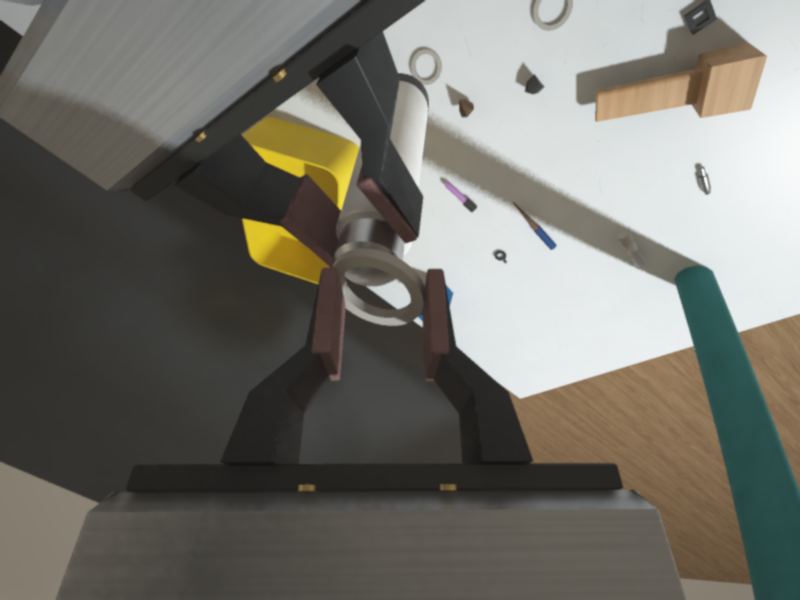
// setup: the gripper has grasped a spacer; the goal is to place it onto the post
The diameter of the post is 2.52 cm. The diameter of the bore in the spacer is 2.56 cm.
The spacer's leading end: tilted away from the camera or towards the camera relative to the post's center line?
Away
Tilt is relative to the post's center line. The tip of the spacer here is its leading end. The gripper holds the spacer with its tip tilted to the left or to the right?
The tip is tilted to the right.
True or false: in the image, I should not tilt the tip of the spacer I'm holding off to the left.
False
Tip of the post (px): [367, 269]
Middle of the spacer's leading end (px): [378, 285]
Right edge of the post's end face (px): [395, 274]
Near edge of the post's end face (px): [370, 250]
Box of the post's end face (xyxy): [338, 249, 395, 286]
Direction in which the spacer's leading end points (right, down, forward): [0.28, -0.73, 0.62]
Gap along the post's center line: 7.1 mm
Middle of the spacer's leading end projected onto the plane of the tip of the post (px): [381, 269]
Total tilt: 12 degrees
